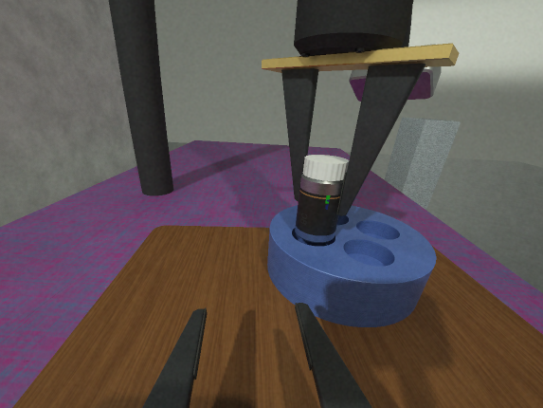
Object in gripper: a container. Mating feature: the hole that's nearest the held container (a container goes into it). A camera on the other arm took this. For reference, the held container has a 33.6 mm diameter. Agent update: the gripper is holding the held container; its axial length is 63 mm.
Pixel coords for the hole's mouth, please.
x=313, y=234
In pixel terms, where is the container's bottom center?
x=314, y=233
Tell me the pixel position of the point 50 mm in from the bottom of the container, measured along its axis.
x=323, y=176
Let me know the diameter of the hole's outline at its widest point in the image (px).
44 px
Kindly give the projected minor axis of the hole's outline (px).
20 px
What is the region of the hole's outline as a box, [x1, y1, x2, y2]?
[291, 224, 335, 246]
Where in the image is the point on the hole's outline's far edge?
x=314, y=225
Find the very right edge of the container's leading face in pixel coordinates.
x=331, y=236
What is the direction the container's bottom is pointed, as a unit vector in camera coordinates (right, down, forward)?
[-0.05, 0.89, 0.46]
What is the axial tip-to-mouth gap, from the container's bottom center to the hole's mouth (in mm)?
0 mm
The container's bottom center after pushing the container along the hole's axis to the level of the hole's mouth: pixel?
x=314, y=234
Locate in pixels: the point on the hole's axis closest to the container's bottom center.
x=313, y=234
